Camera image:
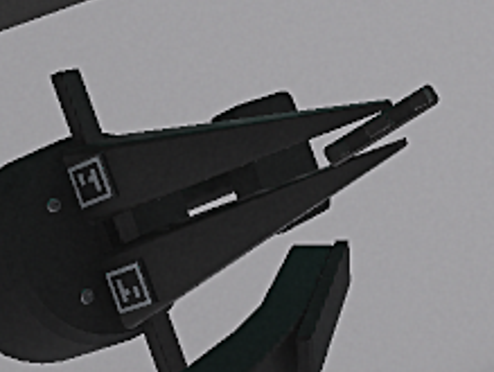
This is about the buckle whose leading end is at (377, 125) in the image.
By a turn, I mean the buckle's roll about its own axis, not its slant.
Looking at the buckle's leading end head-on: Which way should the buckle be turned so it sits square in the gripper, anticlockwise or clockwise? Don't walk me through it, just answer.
clockwise
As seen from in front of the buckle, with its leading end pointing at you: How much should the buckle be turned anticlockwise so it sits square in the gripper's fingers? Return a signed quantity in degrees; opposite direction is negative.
-10
